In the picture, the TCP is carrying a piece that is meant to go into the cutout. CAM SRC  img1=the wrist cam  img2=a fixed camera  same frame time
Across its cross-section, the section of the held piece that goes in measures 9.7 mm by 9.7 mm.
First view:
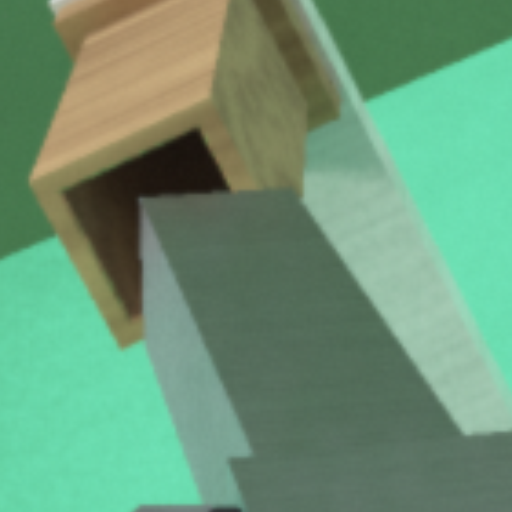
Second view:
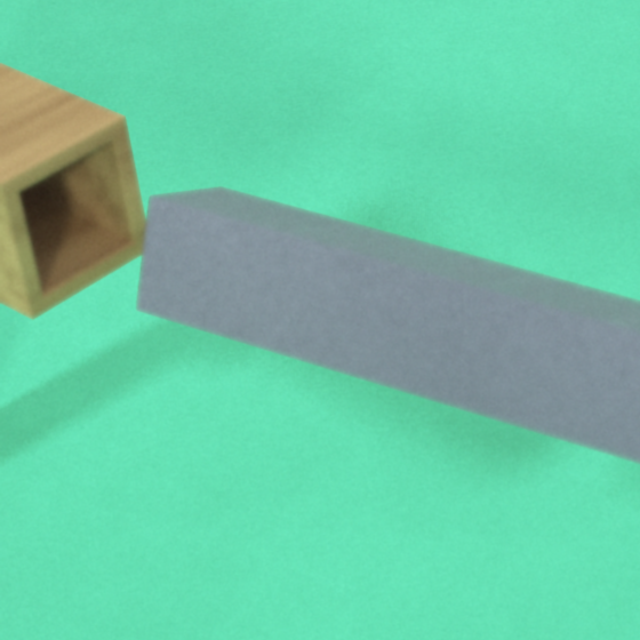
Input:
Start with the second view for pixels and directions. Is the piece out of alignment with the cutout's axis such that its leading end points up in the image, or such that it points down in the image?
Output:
Down
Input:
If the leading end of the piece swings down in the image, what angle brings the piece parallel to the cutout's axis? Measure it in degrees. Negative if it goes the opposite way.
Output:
-7
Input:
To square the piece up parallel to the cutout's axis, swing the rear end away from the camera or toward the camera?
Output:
Toward
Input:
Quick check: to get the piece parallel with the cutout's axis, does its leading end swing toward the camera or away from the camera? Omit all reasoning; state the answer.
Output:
Away
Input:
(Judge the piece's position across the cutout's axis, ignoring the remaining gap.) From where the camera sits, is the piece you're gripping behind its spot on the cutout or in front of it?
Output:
Behind
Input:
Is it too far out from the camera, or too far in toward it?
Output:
Too far out from the camera, 3.7 mm.
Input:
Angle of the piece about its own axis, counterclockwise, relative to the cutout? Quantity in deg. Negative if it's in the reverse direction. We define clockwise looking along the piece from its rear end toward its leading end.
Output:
-25
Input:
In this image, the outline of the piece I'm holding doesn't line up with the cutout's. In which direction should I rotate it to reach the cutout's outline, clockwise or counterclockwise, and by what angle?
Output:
Counterclockwise, 25°.
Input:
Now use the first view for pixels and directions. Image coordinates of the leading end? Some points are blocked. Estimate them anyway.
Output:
(217, 264)
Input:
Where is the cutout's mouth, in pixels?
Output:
(164, 224)
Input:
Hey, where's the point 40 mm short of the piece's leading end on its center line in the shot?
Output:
(323, 471)
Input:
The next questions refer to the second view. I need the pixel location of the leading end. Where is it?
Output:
(175, 246)
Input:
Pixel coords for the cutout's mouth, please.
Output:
(79, 217)
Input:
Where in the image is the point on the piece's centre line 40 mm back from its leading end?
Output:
(592, 366)
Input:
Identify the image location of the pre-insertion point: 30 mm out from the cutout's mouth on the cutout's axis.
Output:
(329, 335)
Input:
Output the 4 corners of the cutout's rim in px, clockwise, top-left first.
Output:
(20, 192), (114, 141), (134, 241), (44, 294)
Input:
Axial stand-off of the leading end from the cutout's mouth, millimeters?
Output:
7.9 mm
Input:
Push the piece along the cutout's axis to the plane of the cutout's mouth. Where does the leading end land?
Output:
(114, 217)
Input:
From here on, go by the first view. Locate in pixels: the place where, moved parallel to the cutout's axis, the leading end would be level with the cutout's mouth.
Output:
(223, 225)
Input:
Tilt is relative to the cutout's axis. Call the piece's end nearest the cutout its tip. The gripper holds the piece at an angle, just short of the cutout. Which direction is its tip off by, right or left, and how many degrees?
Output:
Left, 9 degrees
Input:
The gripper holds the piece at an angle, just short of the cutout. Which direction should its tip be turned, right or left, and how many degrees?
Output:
Right, 9 degrees
